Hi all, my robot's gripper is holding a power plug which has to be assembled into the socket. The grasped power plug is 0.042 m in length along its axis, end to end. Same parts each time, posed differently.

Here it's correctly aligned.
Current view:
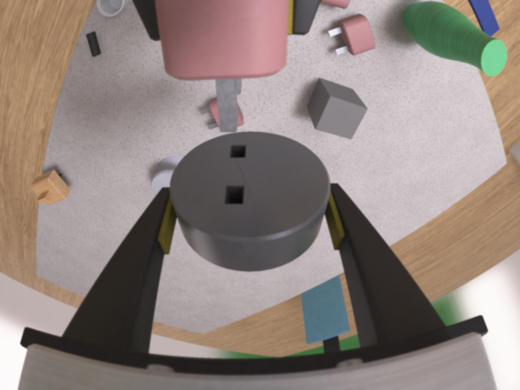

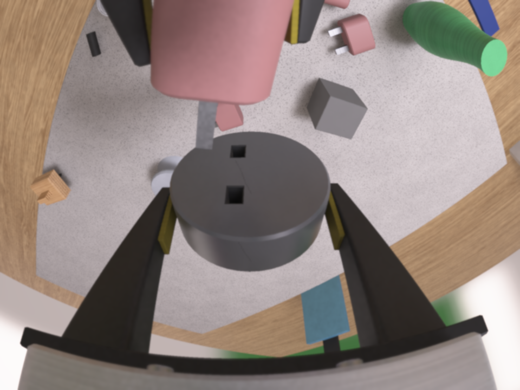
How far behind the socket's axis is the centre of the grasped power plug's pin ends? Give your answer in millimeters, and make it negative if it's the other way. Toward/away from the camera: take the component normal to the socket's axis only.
-0.9

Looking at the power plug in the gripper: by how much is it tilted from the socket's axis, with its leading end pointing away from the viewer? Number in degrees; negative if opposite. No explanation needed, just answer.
2.4

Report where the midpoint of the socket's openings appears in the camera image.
(236,170)

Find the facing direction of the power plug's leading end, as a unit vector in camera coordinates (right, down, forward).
[-0.19, 0.69, 0.70]

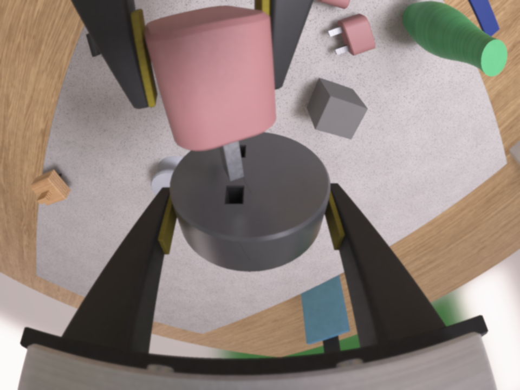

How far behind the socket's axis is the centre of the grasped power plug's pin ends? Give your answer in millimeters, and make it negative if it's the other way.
0.5

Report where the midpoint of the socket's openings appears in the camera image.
(236,170)

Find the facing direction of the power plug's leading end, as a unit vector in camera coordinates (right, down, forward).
[0.09, 0.71, 0.70]

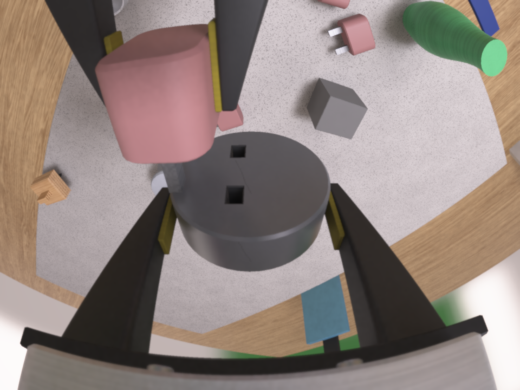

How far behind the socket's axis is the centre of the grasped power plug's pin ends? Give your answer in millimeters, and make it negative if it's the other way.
5.7

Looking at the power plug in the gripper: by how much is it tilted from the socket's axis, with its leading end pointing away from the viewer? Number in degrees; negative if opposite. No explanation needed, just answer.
0.4

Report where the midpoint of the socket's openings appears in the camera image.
(236,170)

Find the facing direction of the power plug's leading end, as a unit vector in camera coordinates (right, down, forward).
[0.01, 0.71, 0.71]
